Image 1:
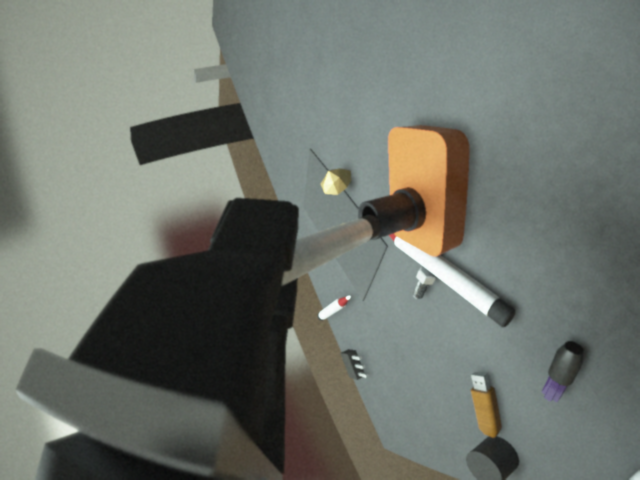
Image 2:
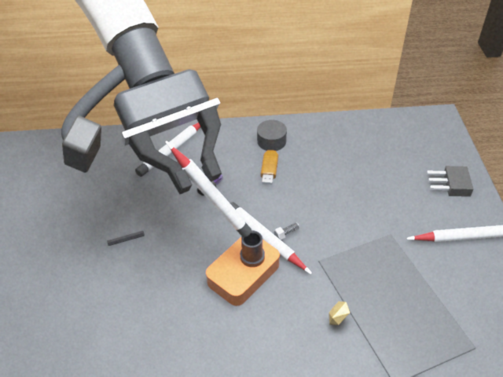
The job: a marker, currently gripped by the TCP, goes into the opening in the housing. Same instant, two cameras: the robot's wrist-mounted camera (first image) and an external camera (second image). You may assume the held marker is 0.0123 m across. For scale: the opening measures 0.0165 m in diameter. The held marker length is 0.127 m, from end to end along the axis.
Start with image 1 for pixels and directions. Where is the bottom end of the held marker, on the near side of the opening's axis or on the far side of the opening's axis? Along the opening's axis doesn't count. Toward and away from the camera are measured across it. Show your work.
Image 1: leading end at [370, 226], opening at [368, 221]
Image 2: leading end at [247, 233], opening at [252, 238]
Let g be the gap along the axis, d the offset away from image 1's camera, and s the offset downward in image 1
s ≈ 3.1 mm
In image 1 it looks -0.3 mm out along the axis: 0.86 g + 0.52 d - 0.01 s = -0.3
In image 2 it looks -4.7 mm across the axis (right is positive): 0.97 d + 0.25 s = -4.7
Solving: g = 3.1 mm, d = -5.6 mm
=> near side

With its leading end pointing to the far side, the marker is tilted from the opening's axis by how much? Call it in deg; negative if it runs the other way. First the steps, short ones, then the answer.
If it were straight, the marker would be seen about 59° from end-on
It's seen about 24° from end-on
Its rear end leans 59 - 24 = 35° to the near side, so its leading end points to the far side
=> +35

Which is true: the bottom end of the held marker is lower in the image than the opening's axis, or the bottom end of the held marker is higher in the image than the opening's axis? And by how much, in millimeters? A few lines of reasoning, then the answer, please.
Leading end at [370, 226], opening at [368, 221]
Gap along the axis ≈ 3.1 mm
Pushed straight in, it lands at [375, 225]
Its miss has a component of 5.8 px toward the bottom of the picture
Scale that way ≈ 1.86 px/mm
Offset = 5.8 / 1.86 = 3.1 mm
=> 3.1 mm lower
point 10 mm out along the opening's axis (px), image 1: [352, 225]
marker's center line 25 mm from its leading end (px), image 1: [349, 235]
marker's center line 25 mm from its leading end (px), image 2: [232, 216]
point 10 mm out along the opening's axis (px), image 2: [251, 232]
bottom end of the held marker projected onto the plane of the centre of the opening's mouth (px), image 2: [247, 234]

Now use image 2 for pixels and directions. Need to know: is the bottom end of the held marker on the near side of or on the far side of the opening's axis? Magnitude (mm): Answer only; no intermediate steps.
4.5 mm to the far side

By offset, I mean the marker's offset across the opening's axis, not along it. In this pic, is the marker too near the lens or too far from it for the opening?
Too far
